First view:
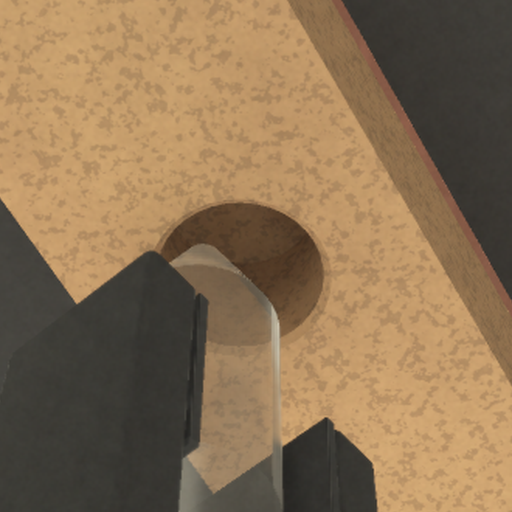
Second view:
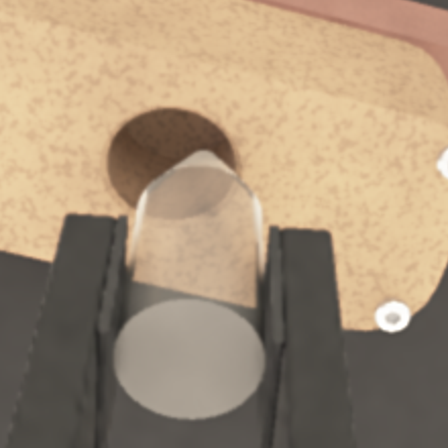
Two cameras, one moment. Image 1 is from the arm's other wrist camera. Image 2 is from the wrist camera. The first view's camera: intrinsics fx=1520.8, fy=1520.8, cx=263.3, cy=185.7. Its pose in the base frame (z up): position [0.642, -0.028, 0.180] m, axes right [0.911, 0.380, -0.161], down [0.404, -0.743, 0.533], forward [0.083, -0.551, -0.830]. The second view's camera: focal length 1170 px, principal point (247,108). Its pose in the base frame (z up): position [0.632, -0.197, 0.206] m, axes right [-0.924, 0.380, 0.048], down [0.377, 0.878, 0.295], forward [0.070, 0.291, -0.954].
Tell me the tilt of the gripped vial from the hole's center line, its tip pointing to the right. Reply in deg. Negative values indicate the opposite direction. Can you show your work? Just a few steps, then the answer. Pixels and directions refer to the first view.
Tip at (203,260)
30 mm back along its center line: (192,408)
If it were straight, that would be at (191,407)
The difference has a component of 1.0 px to the right
At about 9.72 px/mm, that's 1.0 / 9.72 = 0.1 mm
Its tail end leans asin(0.1 / 30) = 0° that way
=> 0
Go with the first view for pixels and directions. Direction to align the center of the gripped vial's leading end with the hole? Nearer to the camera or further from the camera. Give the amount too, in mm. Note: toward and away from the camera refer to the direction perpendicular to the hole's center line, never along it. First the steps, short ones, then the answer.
The first view: tip at (203,260), hole at (239,280)
The second view: tip at (203,163), hole at (171,168)
Let g be the gap along the axis, d the offset away from the first view's camera, and s the offset to the right in the first view
s ≈ -4.5 mm
In the first view it looks -2.3 mm out along the axis: 0.52 g + 0.86 d + 0.02 s = -2.3
In the second view it looks -1.4 mm out along the axis: 0.5 g - 0.57 d + 0.65 s = -1.4
Solving: g = 0.1 mm, d = -2.6 mm
=> Further, 2.6 mm
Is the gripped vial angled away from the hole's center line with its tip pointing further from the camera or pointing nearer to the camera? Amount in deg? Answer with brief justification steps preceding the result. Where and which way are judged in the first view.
Tip at (203,260)
30 mm back along its center line: (192,408)
If it were straight, that would be at (191,407)
The difference has a component of 0.2 px further from the camera
At about 7.94 px/mm, that's 0.2 / 7.94 = 0.0 mm
Its tail end leans asin(0.0 / 30) = 0° that way
=> 0°
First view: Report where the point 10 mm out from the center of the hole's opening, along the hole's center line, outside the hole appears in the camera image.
(238,325)
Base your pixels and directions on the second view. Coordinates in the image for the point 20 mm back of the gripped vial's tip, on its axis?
(198,234)
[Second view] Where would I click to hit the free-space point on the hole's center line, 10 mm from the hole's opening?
(167,202)
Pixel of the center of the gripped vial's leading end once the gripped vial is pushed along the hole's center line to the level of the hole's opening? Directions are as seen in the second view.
(203,162)
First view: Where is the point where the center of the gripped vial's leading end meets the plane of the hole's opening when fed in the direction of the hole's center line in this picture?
(203,259)
